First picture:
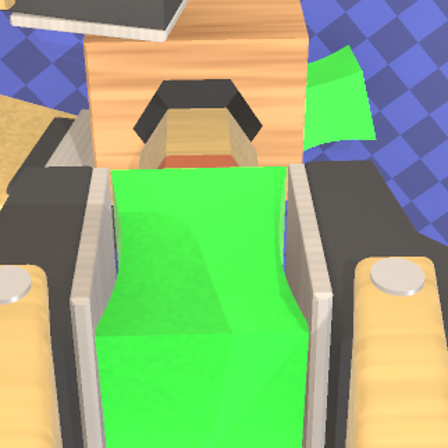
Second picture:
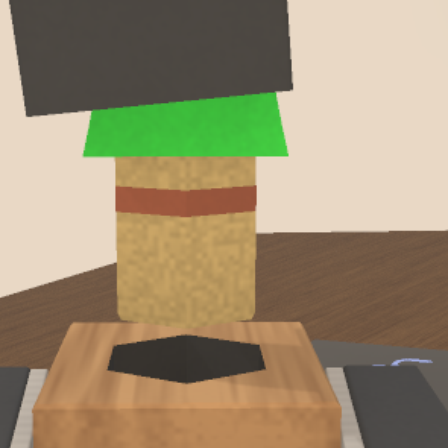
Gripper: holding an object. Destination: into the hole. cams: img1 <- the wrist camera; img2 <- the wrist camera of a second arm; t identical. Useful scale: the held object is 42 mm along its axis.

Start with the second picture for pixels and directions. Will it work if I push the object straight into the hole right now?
Yes. It's lined up and straight, so slide it straight in.
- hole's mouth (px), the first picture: [197, 127]
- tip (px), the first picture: [198, 148]
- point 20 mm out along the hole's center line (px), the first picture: [199, 220]
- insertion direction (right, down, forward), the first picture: [-0.01, -0.51, 0.86]
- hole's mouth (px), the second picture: [186, 357]
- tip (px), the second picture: [186, 310]
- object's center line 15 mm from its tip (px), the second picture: [185, 166]
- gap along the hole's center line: 5.0 mm
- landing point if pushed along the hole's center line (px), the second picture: [186, 357]
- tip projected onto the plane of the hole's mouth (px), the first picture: [197, 127]
